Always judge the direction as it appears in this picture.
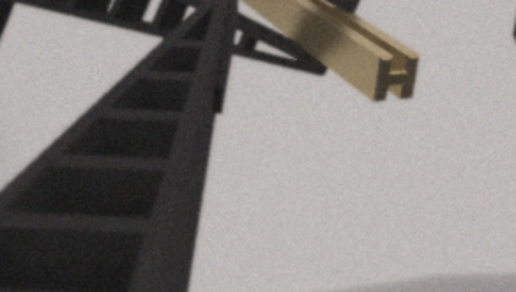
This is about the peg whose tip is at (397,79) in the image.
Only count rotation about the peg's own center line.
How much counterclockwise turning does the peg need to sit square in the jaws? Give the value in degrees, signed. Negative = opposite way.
-21
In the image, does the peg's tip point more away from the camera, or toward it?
Toward
